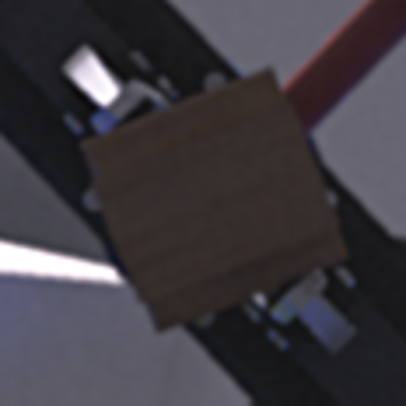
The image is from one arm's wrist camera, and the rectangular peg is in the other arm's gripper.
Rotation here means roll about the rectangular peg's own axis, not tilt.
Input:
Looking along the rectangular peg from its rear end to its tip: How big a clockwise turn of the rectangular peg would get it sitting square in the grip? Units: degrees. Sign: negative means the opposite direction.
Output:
22

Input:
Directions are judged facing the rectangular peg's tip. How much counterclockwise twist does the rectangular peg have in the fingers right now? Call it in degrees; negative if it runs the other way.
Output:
-22

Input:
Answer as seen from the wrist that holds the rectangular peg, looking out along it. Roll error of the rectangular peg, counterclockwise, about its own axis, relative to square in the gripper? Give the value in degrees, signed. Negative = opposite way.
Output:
22

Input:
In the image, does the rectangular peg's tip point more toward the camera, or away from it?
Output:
Toward
